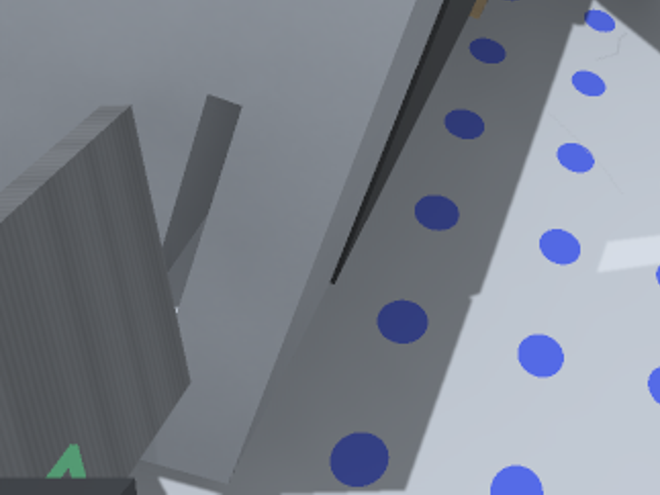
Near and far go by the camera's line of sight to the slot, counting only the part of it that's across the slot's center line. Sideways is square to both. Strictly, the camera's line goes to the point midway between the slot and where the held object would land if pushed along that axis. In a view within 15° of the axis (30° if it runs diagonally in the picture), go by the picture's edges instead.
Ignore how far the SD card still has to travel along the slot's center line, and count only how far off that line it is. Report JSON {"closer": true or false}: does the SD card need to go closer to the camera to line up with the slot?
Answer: {"closer": true}

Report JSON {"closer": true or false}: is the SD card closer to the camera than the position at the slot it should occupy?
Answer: {"closer": false}

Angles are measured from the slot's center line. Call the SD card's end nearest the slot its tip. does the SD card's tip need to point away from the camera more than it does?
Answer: no

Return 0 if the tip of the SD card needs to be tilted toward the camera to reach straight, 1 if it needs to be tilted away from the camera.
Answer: 0

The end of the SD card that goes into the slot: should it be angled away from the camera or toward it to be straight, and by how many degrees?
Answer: Toward the camera, 11°

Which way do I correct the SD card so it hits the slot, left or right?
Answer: right

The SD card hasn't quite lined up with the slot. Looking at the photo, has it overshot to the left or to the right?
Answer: It has overshot to the left.

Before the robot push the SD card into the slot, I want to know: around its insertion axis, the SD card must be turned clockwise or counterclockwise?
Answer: Clockwise

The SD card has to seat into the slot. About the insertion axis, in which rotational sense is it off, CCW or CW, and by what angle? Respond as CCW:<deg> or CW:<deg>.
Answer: CCW:26

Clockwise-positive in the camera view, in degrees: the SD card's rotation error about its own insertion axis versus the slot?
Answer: -26°
